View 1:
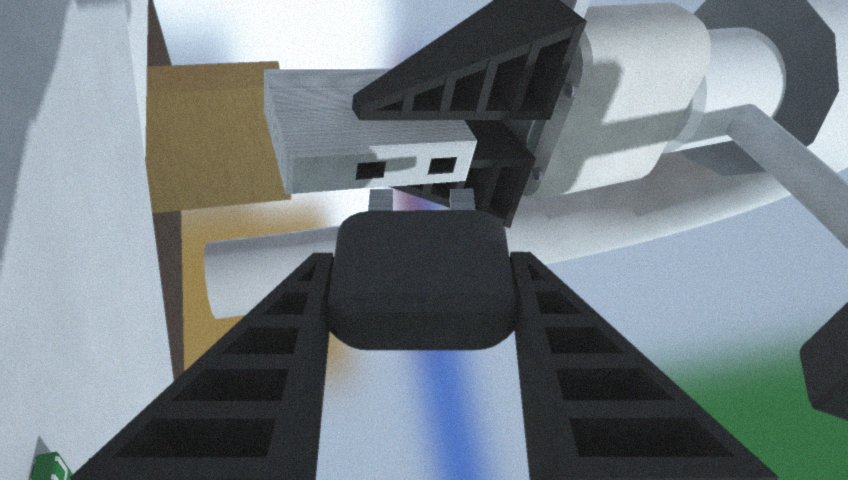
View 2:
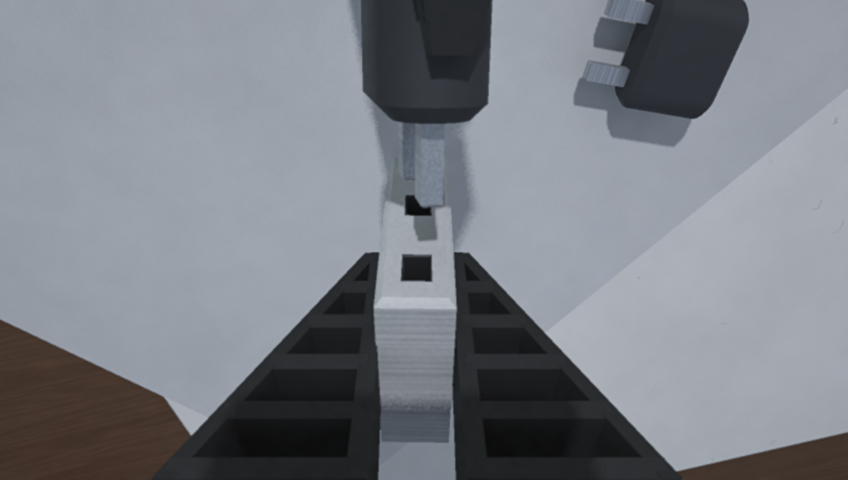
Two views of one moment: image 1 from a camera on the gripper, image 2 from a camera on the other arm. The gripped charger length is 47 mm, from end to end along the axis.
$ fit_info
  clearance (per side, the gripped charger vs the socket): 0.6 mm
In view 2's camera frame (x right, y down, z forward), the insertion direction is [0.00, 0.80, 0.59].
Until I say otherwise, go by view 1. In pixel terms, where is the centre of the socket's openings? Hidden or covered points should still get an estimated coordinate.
(407, 168)

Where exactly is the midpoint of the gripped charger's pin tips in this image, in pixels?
(421, 193)

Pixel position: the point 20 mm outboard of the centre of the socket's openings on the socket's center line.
(430, 214)

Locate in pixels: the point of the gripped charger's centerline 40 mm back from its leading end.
(421, 305)

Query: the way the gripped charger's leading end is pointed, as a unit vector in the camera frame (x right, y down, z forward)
[0.00, -0.69, 0.73]

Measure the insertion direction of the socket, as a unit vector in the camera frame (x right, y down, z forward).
[-0.31, -0.69, 0.65]

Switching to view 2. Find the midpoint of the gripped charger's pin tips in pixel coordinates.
(418, 189)

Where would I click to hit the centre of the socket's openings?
(417, 234)

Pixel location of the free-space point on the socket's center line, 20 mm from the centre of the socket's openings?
(417, 150)

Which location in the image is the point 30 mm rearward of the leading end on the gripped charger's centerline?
(419, 30)

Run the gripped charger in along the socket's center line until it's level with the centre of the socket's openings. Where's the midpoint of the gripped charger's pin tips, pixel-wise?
(418, 235)

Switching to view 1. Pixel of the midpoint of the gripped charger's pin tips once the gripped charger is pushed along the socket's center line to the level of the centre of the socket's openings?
(408, 167)

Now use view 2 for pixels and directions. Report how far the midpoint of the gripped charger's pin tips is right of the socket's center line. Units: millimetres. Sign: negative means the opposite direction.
0.1

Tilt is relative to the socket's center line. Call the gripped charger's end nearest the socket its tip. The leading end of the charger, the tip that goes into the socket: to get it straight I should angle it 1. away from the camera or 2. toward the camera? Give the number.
1

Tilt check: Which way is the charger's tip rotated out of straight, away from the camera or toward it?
The tip is rotated 19° toward the camera.

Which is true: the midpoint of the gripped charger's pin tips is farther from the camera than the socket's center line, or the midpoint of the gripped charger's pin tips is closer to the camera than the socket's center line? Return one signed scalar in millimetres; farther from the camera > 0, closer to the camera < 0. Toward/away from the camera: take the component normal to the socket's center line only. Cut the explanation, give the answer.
-0.4

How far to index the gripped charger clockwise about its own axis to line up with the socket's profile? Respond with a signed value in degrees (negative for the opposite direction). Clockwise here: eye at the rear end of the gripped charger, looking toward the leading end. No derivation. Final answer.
10

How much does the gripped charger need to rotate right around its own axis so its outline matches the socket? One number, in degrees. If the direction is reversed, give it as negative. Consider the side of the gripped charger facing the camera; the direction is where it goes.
-10
